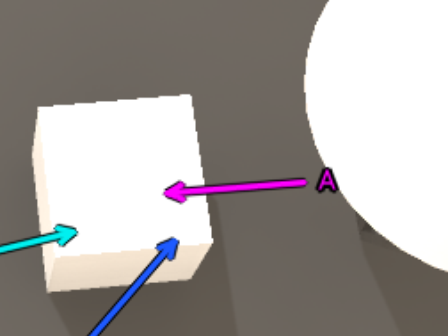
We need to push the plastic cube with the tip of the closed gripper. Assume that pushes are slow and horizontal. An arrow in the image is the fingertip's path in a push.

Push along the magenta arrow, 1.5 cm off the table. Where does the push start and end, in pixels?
From (303, 182) to (167, 193)

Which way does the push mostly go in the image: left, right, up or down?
left

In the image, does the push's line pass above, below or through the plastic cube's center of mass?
Through it

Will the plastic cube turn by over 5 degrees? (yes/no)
no
